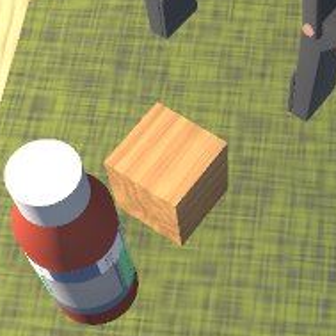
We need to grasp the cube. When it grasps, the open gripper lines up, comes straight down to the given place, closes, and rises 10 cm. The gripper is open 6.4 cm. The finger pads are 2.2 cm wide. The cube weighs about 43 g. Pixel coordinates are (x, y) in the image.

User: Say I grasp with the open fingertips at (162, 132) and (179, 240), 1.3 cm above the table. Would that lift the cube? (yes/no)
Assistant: yes
